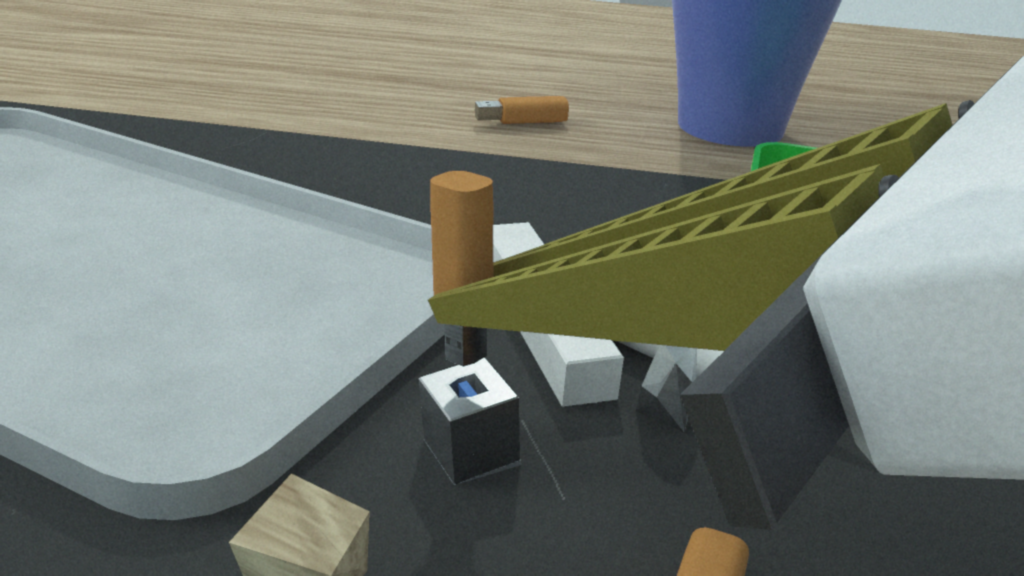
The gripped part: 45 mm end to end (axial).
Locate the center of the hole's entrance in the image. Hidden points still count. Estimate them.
(467, 386)

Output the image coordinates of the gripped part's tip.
(464, 357)

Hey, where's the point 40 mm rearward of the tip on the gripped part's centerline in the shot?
(461, 201)

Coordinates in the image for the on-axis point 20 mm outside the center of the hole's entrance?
(464, 318)

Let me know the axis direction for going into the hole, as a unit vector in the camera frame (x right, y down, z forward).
[0.02, 0.85, 0.53]

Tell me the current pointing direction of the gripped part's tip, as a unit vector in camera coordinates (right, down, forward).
[-0.01, 0.90, 0.44]

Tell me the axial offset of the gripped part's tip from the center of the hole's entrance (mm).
8.0 mm

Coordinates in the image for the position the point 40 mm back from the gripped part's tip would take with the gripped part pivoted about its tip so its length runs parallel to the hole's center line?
(455, 208)

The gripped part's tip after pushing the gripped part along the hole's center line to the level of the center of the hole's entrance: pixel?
(465, 384)

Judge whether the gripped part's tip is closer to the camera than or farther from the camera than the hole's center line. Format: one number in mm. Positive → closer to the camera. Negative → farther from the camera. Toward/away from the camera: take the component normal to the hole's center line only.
-1.0

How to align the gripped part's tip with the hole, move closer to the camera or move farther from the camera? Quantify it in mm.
Closer, 1.0 mm

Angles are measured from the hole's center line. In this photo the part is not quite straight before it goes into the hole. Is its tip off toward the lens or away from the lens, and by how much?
Toward the lens, 5°

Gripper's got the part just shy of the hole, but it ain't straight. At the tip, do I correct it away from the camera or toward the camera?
Away

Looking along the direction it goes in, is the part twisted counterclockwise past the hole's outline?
Yes.

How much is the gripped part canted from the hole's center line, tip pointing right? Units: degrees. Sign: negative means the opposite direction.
-2

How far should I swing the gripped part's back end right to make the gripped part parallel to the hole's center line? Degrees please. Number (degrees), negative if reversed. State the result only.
-2
